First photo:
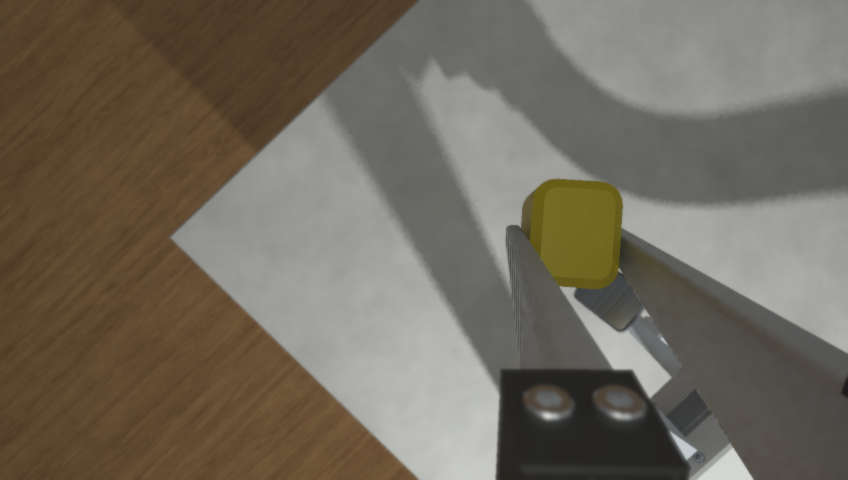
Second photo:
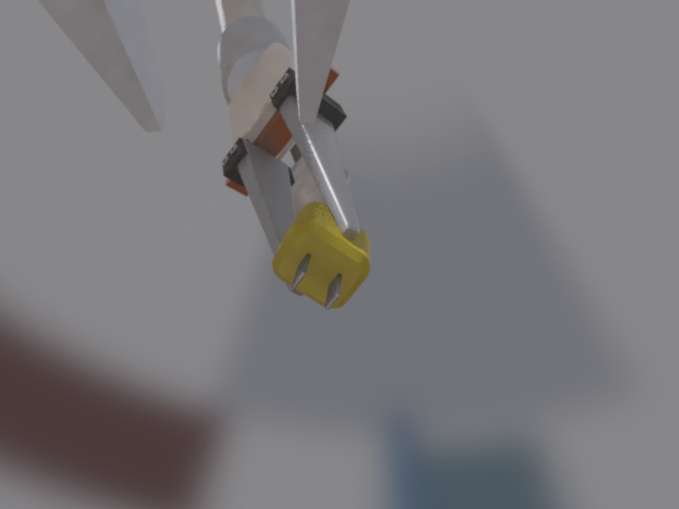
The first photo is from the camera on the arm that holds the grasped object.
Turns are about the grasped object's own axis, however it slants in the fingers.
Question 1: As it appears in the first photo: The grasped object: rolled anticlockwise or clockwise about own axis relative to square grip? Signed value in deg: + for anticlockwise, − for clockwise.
-4.6

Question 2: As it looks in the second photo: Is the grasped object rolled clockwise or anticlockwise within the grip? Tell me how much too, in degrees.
Anticlockwise, 4.6 degrees
